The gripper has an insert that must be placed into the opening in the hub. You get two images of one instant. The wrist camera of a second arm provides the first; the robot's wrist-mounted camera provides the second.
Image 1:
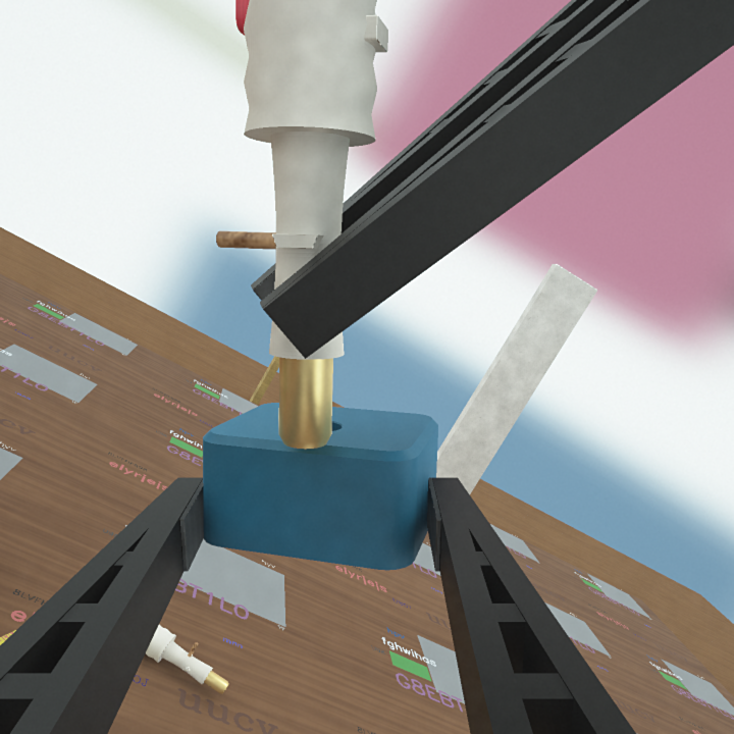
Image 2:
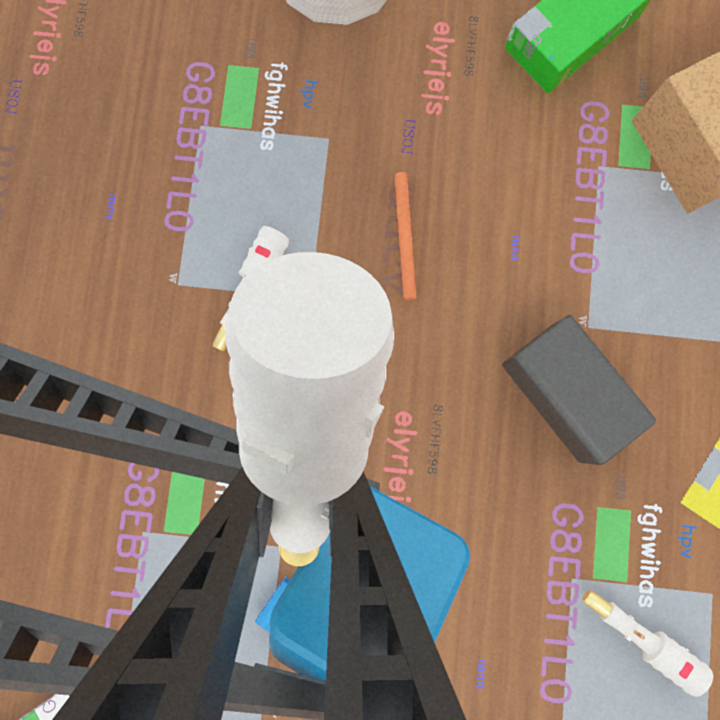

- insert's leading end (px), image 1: (305, 442)
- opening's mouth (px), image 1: (315, 425)
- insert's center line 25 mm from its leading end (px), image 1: (308, 267)
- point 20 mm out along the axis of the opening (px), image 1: (317, 303)
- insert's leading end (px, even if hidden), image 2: (299, 548)
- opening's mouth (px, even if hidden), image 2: (368, 571)
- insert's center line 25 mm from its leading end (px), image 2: (301, 494)
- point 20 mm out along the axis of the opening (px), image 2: (384, 534)
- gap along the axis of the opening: 1 mm
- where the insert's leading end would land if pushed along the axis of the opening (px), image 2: (298, 549)
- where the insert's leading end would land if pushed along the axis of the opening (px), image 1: (305, 448)

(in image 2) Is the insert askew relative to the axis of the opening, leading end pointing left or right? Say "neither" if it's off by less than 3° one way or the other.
neither

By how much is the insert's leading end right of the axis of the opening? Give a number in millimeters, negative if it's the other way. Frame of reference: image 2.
-14

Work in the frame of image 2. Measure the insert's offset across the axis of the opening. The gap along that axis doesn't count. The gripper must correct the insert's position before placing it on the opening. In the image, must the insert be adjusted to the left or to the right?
To the right

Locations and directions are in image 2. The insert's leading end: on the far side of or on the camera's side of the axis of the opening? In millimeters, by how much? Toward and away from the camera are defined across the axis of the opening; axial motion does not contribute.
0 mm

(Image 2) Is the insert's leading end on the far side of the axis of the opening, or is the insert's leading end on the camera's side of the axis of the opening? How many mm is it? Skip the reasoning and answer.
0 mm

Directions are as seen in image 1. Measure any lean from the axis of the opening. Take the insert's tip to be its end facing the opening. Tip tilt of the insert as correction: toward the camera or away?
As correction, the tip should be tilted 2° toward the camera.
